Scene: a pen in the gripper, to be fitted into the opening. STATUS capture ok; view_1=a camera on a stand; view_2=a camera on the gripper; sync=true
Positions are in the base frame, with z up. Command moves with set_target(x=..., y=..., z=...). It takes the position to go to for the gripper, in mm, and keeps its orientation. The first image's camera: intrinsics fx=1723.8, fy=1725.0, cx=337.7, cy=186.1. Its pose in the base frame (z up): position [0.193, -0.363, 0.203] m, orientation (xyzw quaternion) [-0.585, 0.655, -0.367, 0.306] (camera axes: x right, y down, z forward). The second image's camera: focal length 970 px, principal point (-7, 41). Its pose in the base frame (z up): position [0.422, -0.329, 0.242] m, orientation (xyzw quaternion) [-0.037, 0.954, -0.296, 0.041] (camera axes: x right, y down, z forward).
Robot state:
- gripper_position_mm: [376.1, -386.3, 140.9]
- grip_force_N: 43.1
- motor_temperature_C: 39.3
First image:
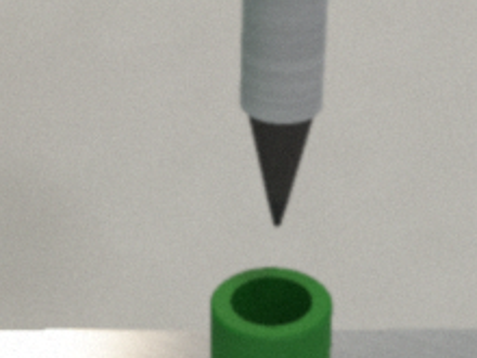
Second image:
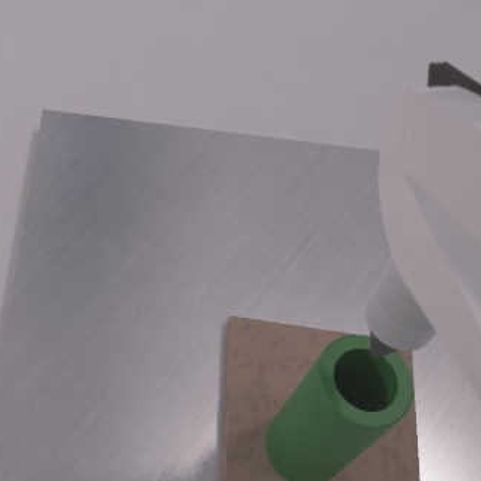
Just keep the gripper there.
set_target(x=376.1, y=-386.3, z=140.9)
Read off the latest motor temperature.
39.3 C
